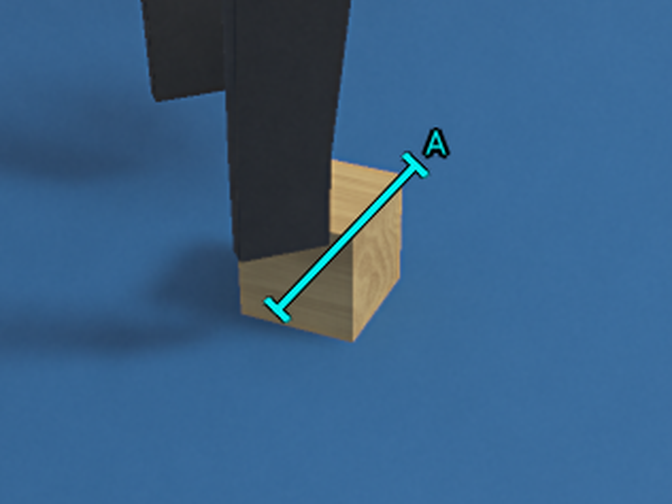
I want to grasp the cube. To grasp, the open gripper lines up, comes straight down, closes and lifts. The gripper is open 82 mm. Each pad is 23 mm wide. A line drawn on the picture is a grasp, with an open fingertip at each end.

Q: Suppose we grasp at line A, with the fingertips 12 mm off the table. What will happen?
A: It's held firmly, and lifts cleanly.
